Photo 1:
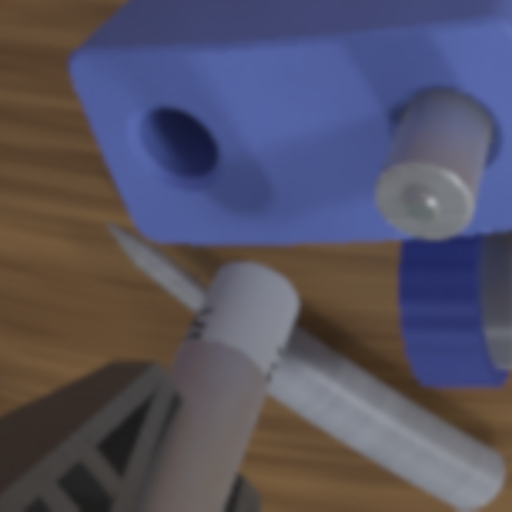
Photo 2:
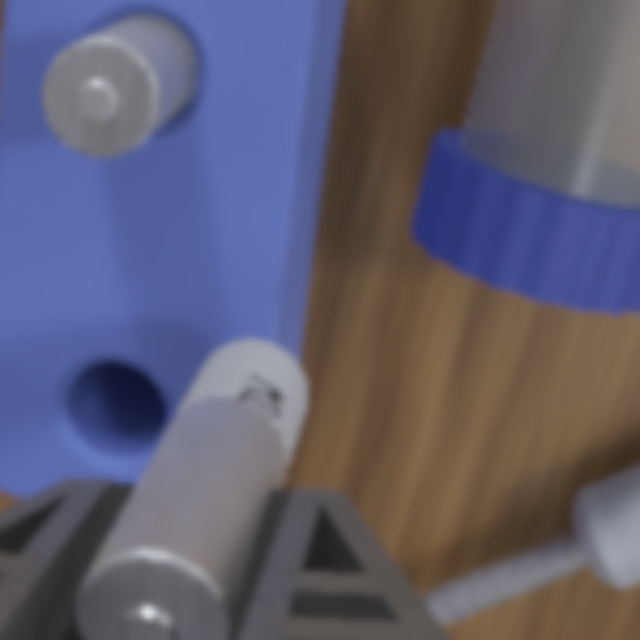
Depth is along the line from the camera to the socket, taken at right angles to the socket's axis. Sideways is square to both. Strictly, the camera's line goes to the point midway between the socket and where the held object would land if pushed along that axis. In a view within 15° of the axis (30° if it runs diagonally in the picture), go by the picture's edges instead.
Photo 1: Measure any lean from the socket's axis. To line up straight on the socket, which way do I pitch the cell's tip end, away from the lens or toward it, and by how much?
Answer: Toward the lens, 2°
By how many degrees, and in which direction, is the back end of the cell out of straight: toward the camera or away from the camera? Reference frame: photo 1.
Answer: 2°, toward the camera
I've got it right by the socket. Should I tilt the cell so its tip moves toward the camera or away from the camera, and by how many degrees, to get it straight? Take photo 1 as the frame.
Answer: Tip toward the camera, 2°
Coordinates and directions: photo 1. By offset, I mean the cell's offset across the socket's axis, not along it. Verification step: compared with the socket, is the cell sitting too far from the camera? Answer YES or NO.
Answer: YES
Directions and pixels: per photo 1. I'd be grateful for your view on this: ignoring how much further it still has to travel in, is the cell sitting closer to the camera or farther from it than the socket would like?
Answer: farther
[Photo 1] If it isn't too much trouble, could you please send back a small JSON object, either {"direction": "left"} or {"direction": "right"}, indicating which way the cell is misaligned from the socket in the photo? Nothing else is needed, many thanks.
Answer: {"direction": "right"}
